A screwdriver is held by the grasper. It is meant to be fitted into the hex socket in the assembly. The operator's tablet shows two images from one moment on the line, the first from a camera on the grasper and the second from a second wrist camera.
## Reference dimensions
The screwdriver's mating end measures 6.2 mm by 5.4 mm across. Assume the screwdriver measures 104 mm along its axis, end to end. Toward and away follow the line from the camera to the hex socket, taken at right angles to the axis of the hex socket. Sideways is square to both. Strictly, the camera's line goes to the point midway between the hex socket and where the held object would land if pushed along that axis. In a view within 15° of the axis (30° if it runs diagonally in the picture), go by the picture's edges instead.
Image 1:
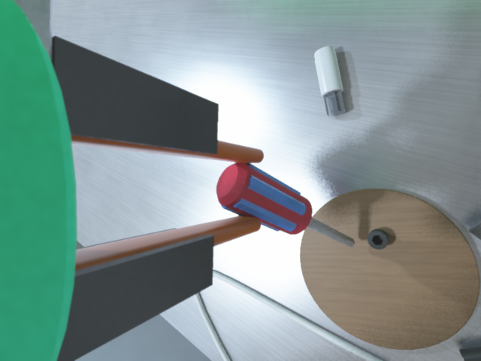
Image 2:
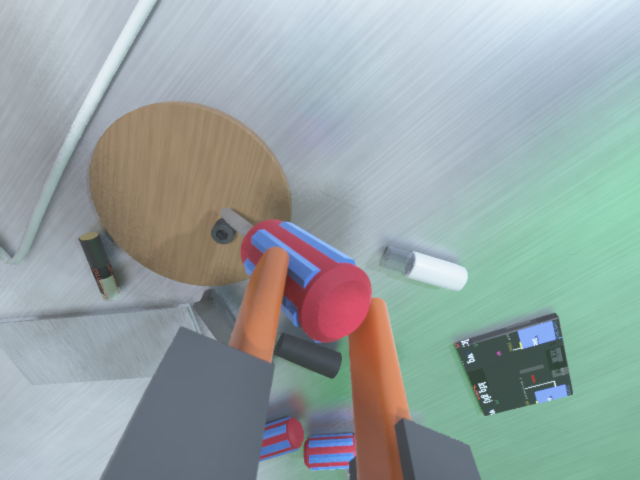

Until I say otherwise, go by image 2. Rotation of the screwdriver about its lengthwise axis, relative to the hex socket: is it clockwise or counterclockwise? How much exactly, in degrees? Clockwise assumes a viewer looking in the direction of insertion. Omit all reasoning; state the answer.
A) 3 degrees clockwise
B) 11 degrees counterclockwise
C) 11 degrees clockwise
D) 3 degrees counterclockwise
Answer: C
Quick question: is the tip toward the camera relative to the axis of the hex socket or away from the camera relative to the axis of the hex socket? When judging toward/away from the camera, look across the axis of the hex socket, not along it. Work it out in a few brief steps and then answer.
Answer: Image 2: tip at [225, 212], hex socket at [222, 235]
Image 1: tip at [350, 242], hex socket at [377, 240]
Let g be the gap along the axis, d the offset away from image 2's camera, and s the offset to the right in image 2
s ≈ -3.9 mm
In image 2 it looks -10.6 mm out along the axis: 0.56 g + 0.83 d + 0.02 s = -10.6
In image 1 it looks -13.4 mm across the axis (right is positive): 0.96 d - 0.29 s = -13.4
Solving: g = 3.6 mm, d = -15.1 mm
So: Toward
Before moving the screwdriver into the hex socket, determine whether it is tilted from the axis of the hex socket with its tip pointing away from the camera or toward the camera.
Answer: Away
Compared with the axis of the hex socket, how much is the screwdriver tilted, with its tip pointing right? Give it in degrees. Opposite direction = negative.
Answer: -22
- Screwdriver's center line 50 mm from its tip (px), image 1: [301, 218]
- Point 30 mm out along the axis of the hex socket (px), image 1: [372, 251]
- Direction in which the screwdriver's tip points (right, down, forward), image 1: [0.77, 0.40, 0.50]
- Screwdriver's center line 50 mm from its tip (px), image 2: [264, 244]
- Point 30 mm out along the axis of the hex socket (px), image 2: [204, 267]
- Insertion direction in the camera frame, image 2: [0.02, -0.51, 0.86]
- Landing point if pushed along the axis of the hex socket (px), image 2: [227, 209]
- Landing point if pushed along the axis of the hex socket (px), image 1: [351, 241]
